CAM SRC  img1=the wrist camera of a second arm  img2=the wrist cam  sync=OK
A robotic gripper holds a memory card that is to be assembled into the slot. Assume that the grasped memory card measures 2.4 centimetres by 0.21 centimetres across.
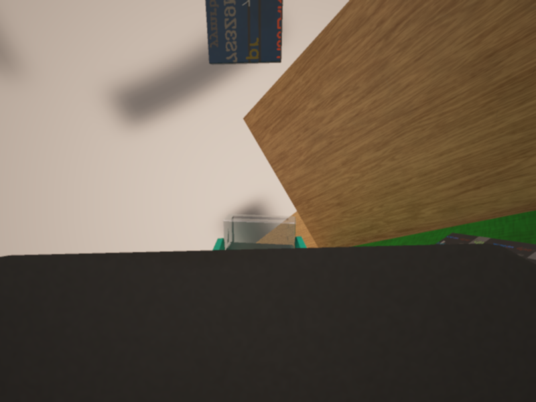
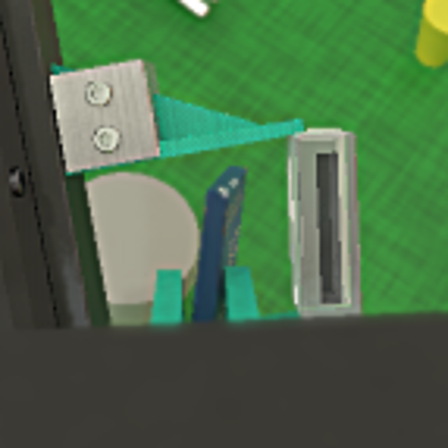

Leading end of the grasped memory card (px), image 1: (244, 63)
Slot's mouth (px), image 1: (260, 218)
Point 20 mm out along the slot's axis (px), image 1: (260, 173)
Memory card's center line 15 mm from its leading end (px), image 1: (243, 7)
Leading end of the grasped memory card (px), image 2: (226, 267)
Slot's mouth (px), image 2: (329, 228)
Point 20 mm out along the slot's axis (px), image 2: (344, 243)
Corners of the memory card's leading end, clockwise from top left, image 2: (229, 165), (247, 167), (223, 368), (205, 366)
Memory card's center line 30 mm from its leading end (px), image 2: (204, 319)
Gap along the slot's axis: 58.2 mm
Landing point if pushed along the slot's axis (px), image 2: (217, 218)
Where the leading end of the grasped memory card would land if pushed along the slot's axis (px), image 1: (246, 232)
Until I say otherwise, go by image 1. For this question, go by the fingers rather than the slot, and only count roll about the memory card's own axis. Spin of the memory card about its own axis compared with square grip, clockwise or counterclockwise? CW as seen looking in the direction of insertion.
Clockwise
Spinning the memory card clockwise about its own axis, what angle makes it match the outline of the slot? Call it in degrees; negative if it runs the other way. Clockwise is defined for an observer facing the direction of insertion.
-9
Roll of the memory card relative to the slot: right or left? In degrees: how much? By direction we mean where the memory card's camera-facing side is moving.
Left, 9°
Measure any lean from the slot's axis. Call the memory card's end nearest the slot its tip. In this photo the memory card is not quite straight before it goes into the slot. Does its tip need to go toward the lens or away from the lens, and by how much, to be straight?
Toward the lens, 5°
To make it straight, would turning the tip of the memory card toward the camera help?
Yes
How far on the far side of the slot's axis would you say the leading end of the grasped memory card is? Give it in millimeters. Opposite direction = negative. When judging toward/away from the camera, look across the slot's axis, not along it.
-18.1
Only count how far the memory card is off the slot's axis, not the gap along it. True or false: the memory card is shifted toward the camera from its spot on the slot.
True
